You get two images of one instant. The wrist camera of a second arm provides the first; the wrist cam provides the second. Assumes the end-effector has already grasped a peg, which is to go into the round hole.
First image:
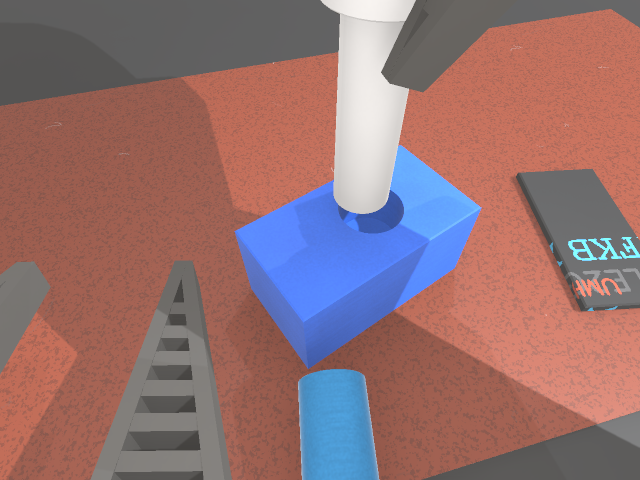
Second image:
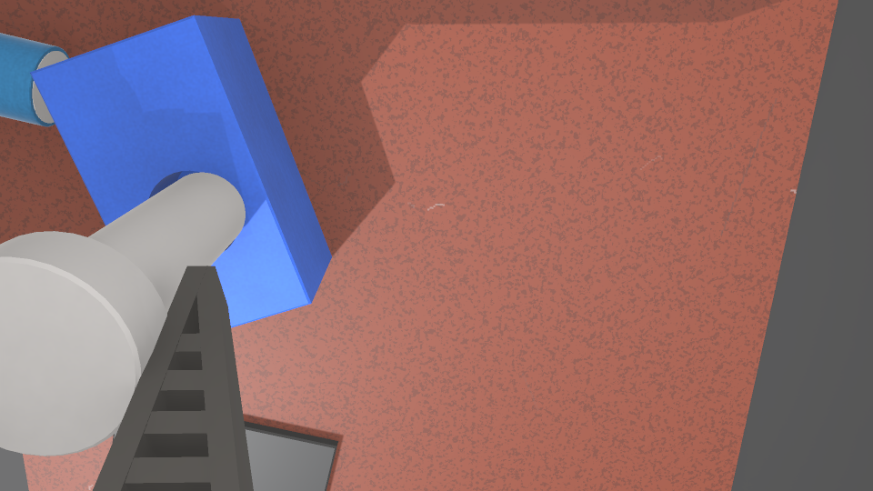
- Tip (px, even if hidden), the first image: (360, 197)
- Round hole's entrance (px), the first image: (370, 207)
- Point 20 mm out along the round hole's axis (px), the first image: (376, 161)
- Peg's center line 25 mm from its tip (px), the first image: (367, 136)
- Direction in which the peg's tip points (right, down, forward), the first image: [0.00, 0.60, 0.80]
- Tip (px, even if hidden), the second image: (208, 208)
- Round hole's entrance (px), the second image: (193, 216)
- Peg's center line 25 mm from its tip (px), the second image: (168, 242)
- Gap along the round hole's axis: 1 mm
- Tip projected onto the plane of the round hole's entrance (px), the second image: (210, 206)
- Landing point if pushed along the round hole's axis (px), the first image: (360, 200)

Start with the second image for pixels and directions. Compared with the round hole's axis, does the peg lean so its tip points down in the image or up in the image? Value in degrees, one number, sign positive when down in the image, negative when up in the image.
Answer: -1.0

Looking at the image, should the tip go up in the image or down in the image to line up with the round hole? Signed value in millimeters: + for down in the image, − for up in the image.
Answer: 2

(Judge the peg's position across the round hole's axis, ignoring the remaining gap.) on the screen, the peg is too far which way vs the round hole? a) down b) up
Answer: b

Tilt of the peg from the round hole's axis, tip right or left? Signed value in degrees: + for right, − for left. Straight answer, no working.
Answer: -0.1

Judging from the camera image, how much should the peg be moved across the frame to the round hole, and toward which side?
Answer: 4 mm toward the left

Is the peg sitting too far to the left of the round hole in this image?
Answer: No
